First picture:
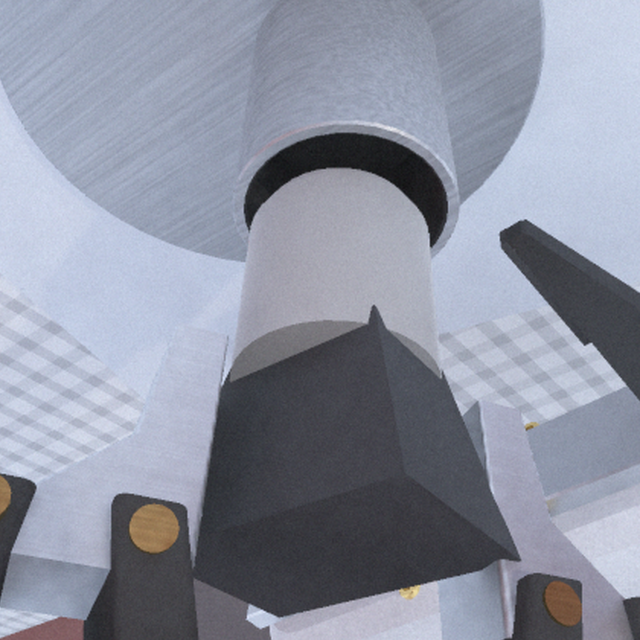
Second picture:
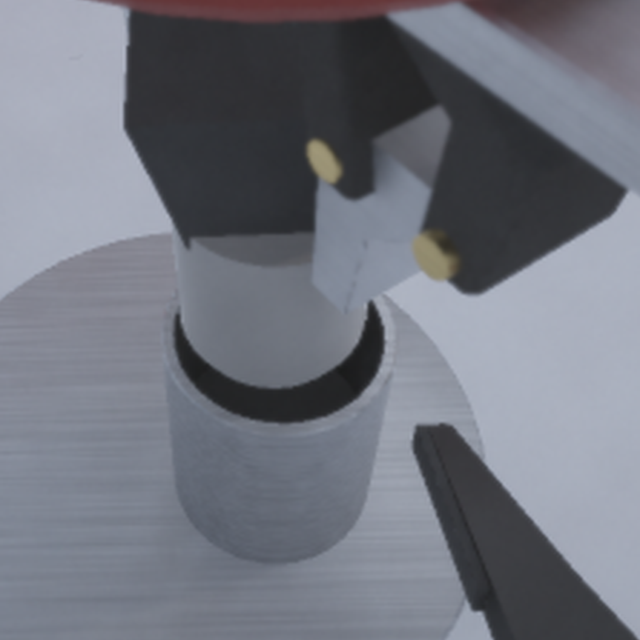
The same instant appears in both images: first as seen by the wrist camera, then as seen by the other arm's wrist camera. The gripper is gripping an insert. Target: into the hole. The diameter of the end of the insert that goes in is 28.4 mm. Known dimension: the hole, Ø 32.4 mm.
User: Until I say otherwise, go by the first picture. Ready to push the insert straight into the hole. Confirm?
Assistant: Yes. It's lined up and straight, so guide it straight in.
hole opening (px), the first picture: (345, 214)
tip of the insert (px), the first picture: (339, 226)
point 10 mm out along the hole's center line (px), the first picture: (346, 259)
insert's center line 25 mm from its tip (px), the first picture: (336, 351)
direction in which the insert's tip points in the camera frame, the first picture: [0.03, -0.73, 0.69]
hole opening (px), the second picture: (277, 331)
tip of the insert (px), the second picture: (271, 321)
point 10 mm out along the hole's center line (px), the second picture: (280, 292)
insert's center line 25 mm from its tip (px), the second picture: (273, 214)
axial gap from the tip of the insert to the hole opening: 2.2 mm
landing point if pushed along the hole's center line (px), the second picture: (271, 329)
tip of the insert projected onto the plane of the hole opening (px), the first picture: (339, 216)
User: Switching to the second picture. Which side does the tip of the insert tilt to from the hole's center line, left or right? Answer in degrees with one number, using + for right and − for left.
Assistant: +1
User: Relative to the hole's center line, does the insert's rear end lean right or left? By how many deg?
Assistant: 1° left
